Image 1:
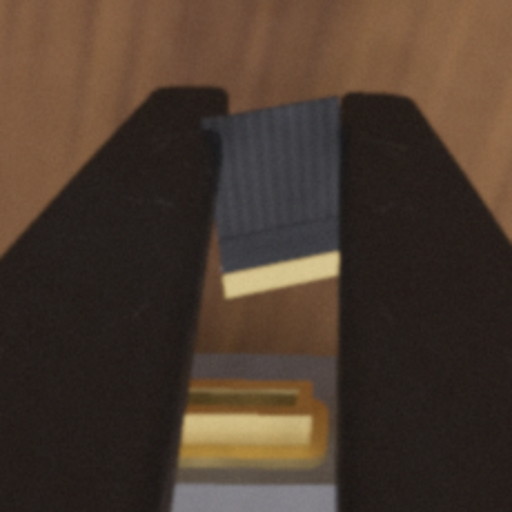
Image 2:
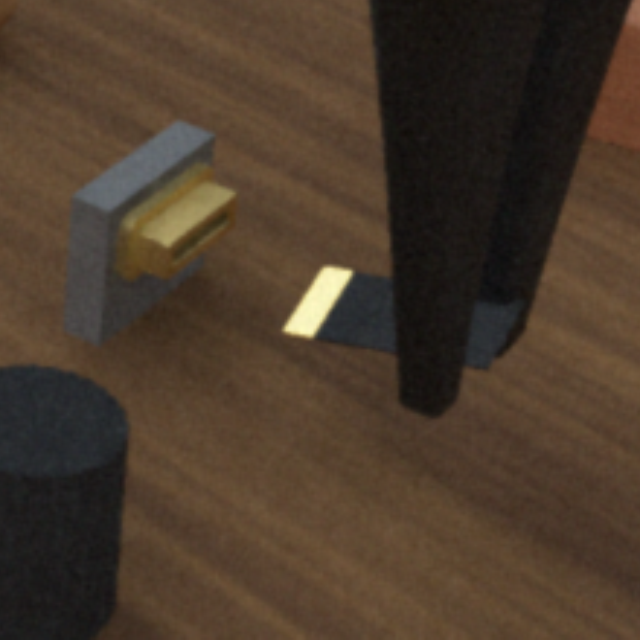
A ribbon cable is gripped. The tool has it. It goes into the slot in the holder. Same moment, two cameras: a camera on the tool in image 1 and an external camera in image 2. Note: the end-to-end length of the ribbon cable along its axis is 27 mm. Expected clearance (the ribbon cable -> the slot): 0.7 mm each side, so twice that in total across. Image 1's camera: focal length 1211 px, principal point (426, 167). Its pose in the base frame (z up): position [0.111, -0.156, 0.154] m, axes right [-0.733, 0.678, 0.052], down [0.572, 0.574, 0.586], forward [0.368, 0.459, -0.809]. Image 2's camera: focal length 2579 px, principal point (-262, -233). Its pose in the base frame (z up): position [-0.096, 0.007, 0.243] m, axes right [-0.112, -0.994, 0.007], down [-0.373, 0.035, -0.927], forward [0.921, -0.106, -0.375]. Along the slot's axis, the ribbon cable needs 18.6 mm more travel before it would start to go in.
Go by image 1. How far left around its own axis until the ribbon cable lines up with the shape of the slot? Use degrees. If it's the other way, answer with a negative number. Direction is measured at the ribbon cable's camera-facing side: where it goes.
14

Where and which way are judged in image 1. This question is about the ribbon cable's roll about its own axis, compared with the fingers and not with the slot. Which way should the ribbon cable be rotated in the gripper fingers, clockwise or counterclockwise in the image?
Clockwise

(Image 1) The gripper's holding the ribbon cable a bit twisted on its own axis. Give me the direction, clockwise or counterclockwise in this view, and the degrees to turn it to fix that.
Clockwise, 14°

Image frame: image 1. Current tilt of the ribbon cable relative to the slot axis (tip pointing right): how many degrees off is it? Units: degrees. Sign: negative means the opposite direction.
3

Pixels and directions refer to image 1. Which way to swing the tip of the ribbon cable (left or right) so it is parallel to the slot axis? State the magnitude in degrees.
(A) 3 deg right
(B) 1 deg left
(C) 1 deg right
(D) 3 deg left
D

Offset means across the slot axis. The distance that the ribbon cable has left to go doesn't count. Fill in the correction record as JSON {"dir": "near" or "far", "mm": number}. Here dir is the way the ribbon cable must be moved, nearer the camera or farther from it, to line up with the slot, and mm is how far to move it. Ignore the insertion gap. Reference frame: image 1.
{"dir": "far", "mm": 1.1}

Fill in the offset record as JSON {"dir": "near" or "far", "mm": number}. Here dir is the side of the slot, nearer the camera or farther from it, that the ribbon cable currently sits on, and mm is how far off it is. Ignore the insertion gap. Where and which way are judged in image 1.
{"dir": "near", "mm": 1.1}

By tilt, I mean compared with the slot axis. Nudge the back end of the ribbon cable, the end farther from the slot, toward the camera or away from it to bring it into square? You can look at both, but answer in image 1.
Away from it

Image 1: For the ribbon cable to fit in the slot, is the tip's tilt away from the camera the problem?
Yes

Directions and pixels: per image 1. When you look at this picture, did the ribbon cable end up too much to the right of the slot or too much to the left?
right

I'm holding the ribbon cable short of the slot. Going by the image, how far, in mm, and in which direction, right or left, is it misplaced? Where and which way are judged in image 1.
5.5 mm, right
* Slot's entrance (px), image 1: (236, 397)
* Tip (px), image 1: (284, 283)
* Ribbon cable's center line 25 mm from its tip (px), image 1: (271, 124)
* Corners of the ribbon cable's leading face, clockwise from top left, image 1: (225, 293), (341, 268), (343, 273), (226, 297)
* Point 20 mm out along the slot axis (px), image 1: (233, 267)
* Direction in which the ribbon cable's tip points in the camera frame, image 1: [-0.04, 0.66, 0.75]
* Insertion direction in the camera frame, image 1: [-0.08, 0.81, 0.58]
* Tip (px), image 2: (304, 300)
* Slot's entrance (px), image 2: (202, 236)
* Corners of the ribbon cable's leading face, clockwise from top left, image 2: (324, 266), (325, 270), (284, 334), (283, 330)
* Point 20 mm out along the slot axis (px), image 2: (335, 291)
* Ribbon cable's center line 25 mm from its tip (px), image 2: (489, 332)
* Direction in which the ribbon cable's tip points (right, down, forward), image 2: [-0.77, -0.02, 0.64]
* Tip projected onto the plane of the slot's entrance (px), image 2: (181, 248)
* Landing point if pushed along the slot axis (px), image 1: (283, 402)
